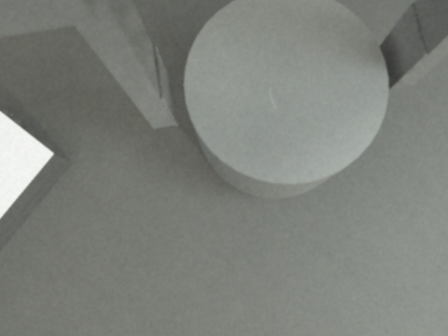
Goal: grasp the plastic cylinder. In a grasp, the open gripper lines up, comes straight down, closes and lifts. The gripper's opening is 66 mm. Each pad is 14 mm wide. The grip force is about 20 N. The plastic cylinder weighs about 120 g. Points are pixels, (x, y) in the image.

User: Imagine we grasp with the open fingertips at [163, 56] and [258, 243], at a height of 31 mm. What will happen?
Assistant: It slips out as the fingers close.
